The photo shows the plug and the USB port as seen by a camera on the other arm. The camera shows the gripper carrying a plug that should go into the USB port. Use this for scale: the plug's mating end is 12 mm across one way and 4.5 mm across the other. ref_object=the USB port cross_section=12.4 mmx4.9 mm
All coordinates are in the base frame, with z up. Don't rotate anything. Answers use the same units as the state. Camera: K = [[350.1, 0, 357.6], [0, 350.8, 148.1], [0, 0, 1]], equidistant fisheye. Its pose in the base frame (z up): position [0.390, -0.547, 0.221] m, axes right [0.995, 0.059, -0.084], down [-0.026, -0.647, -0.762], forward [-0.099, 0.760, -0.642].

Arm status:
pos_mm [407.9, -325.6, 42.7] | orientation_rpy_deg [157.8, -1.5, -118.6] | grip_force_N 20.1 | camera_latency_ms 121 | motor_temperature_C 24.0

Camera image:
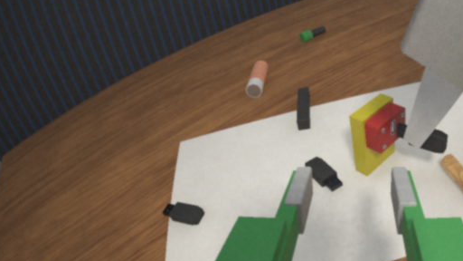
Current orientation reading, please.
[157.8, -1.5, -118.6]
